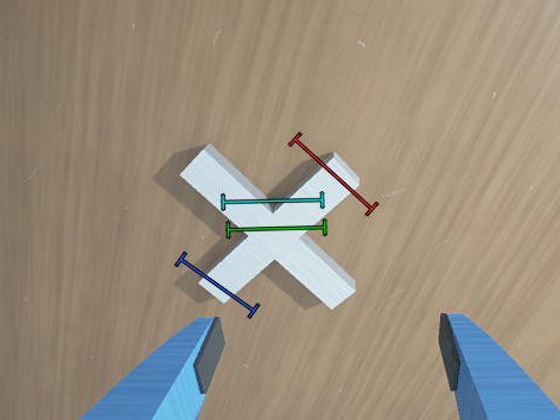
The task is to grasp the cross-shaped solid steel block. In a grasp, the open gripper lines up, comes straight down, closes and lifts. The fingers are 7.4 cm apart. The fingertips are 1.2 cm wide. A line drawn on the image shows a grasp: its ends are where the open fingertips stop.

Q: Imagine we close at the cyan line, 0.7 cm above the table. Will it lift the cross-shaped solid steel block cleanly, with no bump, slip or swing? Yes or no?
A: No
